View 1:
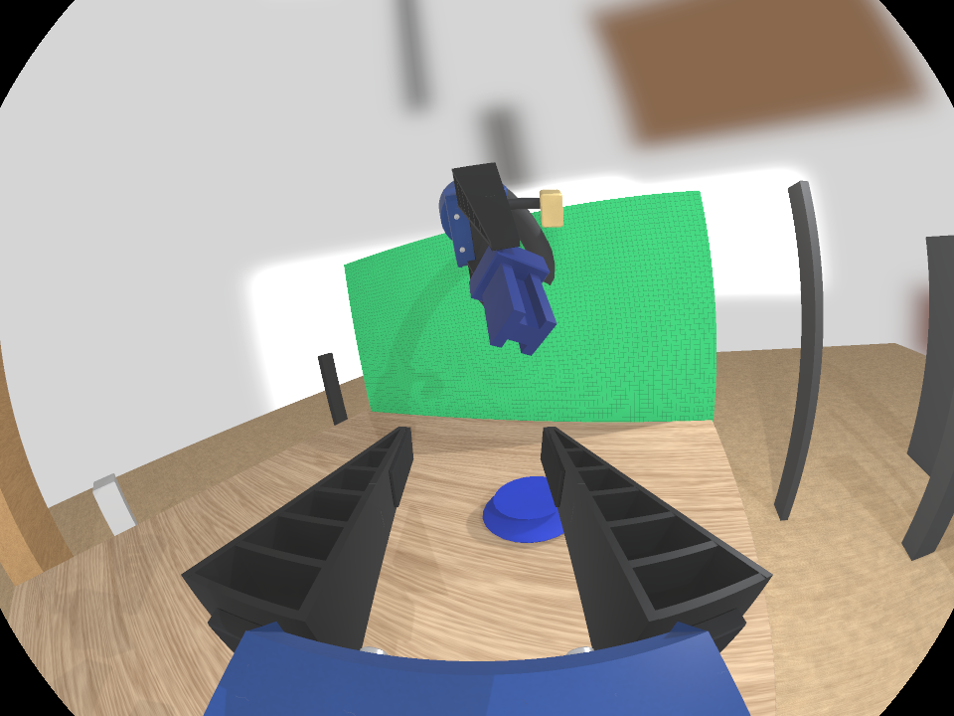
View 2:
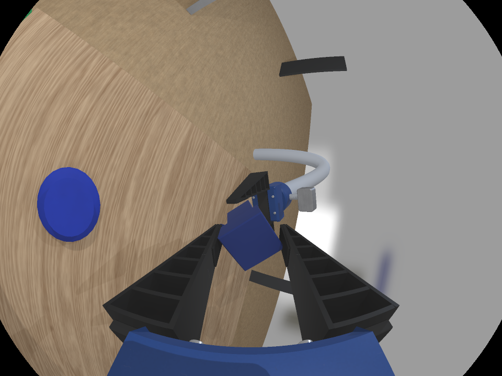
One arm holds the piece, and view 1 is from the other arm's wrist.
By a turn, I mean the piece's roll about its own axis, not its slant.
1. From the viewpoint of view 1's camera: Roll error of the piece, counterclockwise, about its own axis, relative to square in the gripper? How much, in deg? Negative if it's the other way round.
-32
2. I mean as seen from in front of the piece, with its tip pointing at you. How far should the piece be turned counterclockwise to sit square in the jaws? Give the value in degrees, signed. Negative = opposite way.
32
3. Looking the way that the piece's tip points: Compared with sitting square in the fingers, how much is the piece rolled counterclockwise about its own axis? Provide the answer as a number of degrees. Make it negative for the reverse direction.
32
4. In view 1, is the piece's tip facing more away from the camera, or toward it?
Toward
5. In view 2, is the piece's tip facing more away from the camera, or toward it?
Away
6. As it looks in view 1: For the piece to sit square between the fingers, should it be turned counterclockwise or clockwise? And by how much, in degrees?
Counterclockwise, 32°
